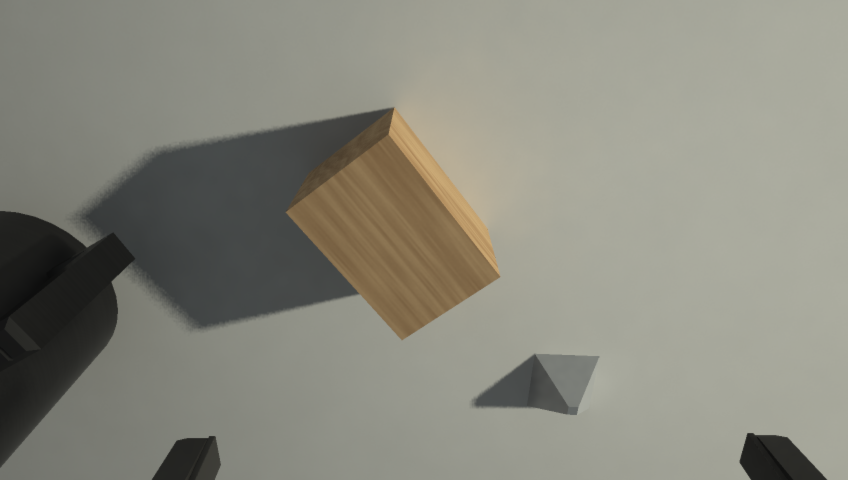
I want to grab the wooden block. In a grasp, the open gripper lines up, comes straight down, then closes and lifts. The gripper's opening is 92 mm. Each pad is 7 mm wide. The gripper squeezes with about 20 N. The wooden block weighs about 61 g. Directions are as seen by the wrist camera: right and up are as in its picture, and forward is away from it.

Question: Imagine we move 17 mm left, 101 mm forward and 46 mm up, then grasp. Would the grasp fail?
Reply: No

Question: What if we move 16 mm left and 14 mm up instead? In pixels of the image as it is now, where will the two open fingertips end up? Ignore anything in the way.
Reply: (125, 367) and (649, 364)

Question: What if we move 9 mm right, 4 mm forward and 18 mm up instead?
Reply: (278, 341) and (783, 339)

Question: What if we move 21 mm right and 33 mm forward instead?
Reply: (359, 398) and (756, 396)

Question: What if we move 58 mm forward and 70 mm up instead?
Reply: (292, 120) and (627, 118)

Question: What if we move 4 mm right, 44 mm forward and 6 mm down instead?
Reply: (297, 409) and (662, 407)
